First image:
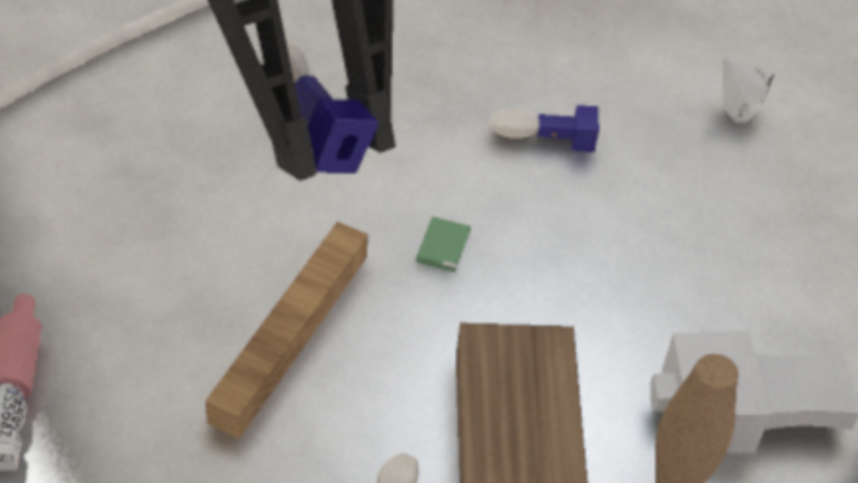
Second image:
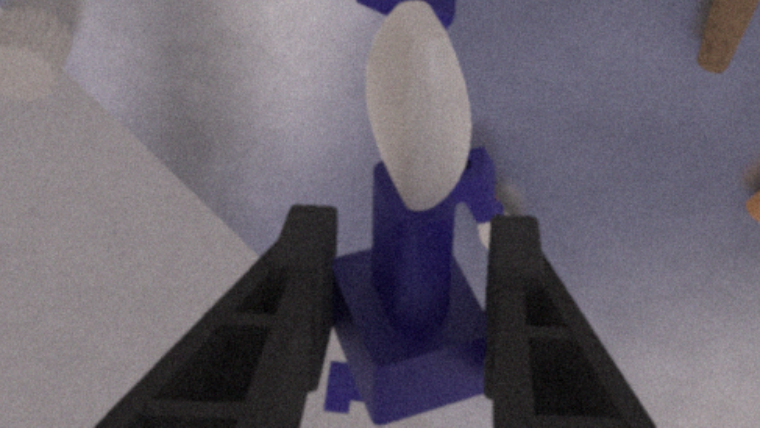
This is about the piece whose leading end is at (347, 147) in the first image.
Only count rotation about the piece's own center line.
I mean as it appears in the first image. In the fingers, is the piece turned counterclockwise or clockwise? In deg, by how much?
24 degrees clockwise
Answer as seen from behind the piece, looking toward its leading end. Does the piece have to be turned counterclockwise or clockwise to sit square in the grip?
clockwise
